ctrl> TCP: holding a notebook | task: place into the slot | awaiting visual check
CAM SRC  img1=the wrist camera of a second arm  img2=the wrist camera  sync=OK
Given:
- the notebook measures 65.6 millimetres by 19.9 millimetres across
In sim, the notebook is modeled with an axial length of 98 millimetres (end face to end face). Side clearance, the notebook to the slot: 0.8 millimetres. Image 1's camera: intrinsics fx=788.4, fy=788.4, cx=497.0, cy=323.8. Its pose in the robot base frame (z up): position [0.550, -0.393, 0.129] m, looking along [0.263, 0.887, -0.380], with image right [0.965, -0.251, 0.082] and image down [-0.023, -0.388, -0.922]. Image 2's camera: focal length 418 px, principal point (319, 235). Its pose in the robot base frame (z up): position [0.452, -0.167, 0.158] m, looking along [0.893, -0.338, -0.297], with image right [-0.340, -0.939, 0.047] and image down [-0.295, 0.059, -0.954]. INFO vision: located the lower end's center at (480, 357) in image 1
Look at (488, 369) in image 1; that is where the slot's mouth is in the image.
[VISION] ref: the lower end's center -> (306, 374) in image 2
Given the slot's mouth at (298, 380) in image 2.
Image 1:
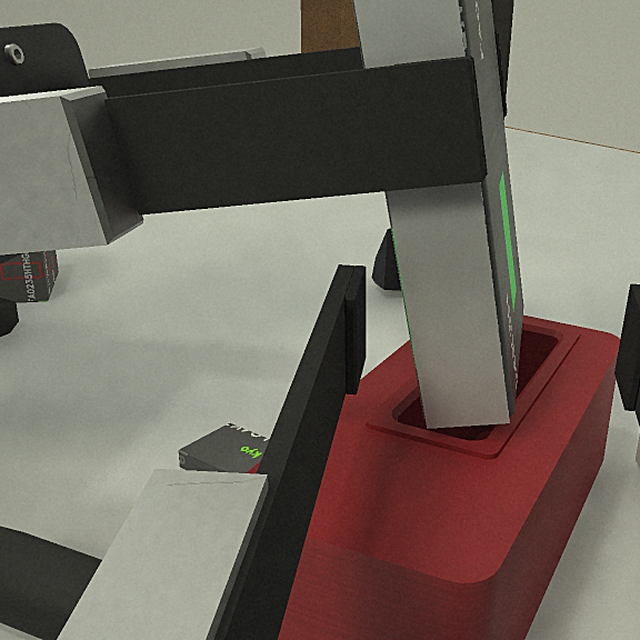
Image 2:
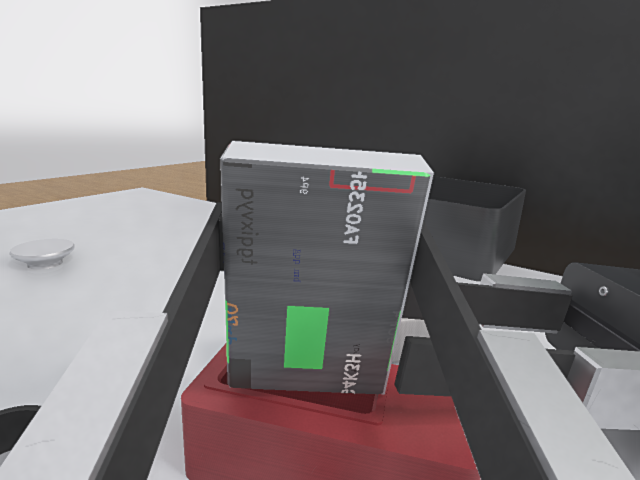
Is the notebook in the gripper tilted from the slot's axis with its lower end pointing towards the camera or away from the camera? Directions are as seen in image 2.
away

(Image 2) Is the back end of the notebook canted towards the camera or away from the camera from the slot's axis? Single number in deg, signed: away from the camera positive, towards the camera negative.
-11

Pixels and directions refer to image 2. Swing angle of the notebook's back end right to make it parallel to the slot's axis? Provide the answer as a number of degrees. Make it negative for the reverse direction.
-2

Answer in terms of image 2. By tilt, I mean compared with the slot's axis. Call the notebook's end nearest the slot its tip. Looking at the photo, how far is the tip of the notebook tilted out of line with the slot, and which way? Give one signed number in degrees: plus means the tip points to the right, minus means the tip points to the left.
-2°

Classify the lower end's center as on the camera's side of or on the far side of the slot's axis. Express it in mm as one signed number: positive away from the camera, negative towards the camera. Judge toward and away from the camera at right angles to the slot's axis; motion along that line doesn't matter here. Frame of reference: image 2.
-2

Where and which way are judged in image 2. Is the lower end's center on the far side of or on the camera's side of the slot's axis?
camera's side

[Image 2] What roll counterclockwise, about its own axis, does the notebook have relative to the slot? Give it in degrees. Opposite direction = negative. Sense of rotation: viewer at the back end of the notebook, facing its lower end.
+16

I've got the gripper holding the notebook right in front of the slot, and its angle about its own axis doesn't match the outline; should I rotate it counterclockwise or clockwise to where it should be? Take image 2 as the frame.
Rotate it 16° clockwise.
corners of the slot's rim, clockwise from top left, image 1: (391, 417), (493, 318), (562, 333), (481, 440)
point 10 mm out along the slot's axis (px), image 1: (491, 334)
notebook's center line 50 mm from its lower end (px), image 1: (454, 160)
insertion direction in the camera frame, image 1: [-0.08, 0.92, 0.38]
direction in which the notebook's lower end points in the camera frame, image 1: [0.11, 0.91, 0.39]
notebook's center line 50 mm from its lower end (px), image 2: (315, 278)
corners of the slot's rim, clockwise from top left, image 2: (238, 353), (377, 380), (371, 412), (217, 380)
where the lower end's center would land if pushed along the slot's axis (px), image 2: (306, 383)
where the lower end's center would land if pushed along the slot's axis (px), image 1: (479, 374)
